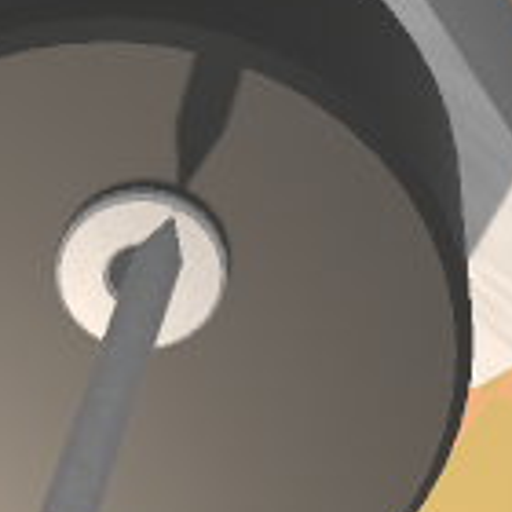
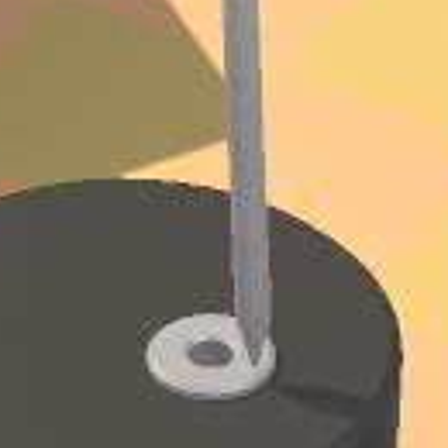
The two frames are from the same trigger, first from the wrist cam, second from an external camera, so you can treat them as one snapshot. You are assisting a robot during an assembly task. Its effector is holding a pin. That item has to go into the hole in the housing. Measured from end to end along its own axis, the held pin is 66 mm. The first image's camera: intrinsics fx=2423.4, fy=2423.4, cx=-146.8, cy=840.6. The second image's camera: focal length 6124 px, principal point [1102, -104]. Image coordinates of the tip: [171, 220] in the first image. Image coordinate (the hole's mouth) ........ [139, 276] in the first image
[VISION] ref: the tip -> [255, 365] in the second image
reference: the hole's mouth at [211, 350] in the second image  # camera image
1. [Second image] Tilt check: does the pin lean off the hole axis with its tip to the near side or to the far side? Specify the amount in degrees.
near side, 8 degrees

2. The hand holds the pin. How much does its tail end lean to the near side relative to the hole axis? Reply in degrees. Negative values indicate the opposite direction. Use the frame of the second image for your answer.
-8

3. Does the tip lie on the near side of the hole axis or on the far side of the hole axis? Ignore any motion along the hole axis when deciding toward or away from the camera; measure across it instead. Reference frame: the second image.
near side

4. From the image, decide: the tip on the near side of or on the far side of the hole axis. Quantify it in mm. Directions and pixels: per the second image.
near side, 2.8 mm

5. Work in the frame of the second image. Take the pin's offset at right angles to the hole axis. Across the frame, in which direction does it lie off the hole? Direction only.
right

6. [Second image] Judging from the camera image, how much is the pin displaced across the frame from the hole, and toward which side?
4.2 mm toward the right

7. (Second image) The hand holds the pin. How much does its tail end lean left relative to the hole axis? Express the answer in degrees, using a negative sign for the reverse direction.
4

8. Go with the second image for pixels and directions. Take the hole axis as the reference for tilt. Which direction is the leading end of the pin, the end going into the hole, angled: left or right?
right
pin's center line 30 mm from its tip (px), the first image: [81, 477]
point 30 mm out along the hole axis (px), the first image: [110, 503]
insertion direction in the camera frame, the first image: [0.15, -0.64, 0.75]
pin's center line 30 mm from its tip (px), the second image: [243, 84]
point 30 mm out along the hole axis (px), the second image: [219, 94]
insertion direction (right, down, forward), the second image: [-0.10, 0.83, 0.55]
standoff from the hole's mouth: 0.6 mm
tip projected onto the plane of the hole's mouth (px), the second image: [255, 369]
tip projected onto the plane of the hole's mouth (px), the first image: [171, 217]

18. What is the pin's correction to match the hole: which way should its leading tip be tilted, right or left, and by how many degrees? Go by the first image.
Left, 7 degrees

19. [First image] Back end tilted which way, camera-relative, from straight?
Away from the camera.
